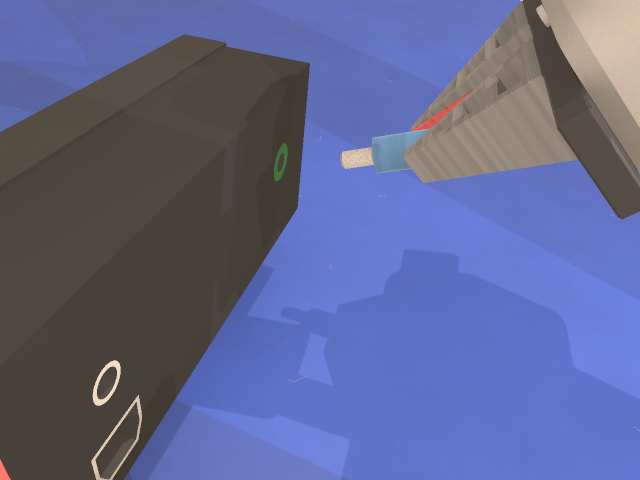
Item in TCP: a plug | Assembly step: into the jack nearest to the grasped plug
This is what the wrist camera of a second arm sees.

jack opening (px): (280, 162)
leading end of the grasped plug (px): (341, 160)
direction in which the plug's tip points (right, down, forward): [-0.95, 0.10, 0.31]
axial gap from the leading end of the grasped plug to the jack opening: 16.4 mm
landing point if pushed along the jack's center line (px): (292, 149)
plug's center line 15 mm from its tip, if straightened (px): (388, 171)
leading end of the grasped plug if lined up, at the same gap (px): (332, 174)
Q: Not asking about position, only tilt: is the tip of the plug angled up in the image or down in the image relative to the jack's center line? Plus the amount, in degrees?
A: down, 20°
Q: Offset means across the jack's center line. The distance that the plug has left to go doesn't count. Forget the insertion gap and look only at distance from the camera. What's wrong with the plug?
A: Too far from the camera.
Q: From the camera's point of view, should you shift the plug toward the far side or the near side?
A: The near side
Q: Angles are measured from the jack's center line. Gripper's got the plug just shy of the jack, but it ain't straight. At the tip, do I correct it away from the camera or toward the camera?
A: Toward
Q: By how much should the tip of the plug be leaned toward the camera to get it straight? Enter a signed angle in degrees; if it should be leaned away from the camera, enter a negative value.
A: 6°
